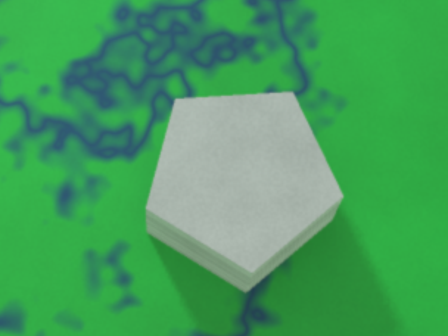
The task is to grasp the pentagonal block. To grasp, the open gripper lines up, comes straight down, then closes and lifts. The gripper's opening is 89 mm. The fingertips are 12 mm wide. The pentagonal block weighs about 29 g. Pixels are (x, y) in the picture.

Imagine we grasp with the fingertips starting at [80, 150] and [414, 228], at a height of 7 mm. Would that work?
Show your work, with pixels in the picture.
Way in: clear.
The fingers overlap it by 13 mm from their tips.
Width at the pads: 45 mm
Once gripped, the pads press on it head-on.
Weight: about 29 g
Center of mass: [239, 185], 2 mm horizontally from the middle of where it's gripped
The pads can hold that.
Answer: Yes.
